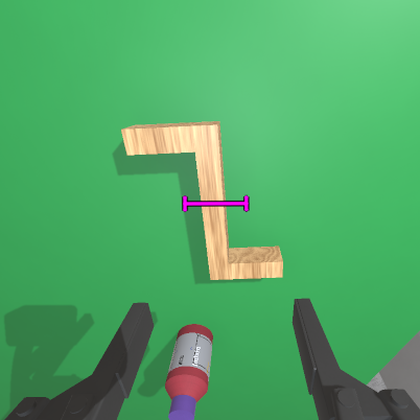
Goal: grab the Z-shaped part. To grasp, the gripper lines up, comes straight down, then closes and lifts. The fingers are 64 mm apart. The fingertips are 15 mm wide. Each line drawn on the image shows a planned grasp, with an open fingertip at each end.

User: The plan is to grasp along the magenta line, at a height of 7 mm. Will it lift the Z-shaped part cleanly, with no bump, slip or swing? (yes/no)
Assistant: yes
